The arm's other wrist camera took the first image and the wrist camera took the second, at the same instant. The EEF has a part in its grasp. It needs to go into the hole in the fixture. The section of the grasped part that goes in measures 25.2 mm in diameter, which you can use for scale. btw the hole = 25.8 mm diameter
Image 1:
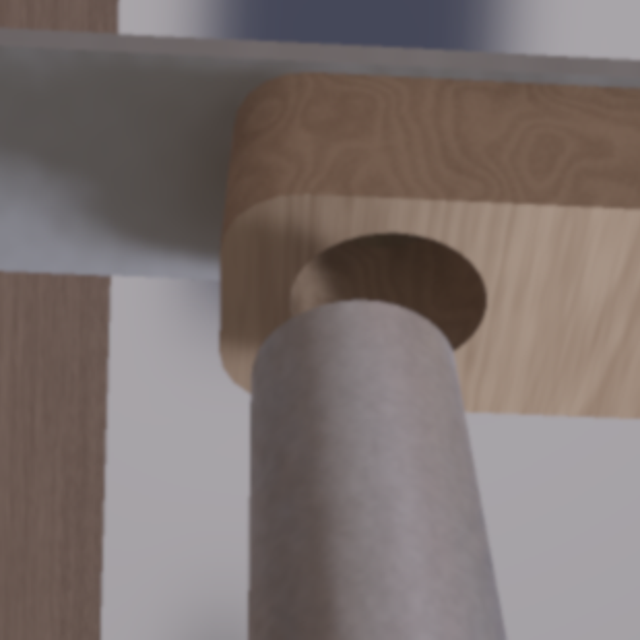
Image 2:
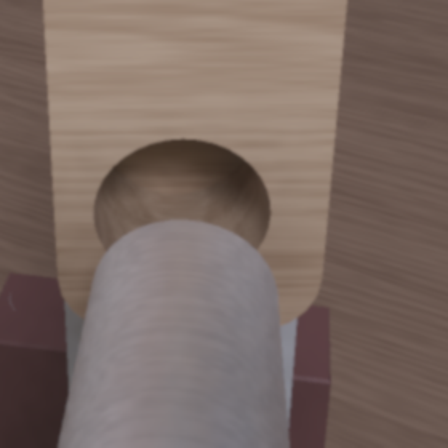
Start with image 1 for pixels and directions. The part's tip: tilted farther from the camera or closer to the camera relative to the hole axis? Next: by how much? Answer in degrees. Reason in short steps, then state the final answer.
If it were straight, the part would be seen about 50° from end-on
It's seen about 45° from end-on
Its rear end leans 50 - 45 = 5° closer to the camera, so its tip points farther from the camera
Answer: farther, 5 degrees
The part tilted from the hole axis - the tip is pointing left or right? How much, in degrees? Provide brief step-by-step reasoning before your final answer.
Tip at [352, 366]
30 mm back along its center line: [371, 577]
If it were straight, that would be at [355, 591]
The difference has a component of 15.9 px right
At about 9.66 px/mm, that's 15.9 / 9.66 = 1.6 mm
Its rear end leans asin(1.6 / 30) = 3° that way, so its tip points left
Answer: left, 3 degrees
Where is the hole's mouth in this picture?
[388, 304]
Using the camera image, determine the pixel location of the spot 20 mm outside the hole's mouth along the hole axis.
[394, 430]
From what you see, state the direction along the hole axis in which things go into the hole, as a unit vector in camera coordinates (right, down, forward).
[0.00, -0.60, 0.80]
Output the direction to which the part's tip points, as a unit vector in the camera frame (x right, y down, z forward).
[-0.05, -0.53, 0.85]
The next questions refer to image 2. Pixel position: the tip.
[184, 289]
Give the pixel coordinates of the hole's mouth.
[181, 214]
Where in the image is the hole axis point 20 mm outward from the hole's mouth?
[188, 310]
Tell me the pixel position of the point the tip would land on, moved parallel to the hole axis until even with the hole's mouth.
[181, 241]
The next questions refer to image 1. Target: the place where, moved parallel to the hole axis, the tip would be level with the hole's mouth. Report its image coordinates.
[352, 303]
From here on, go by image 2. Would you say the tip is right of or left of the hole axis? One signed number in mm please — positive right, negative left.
-0.3
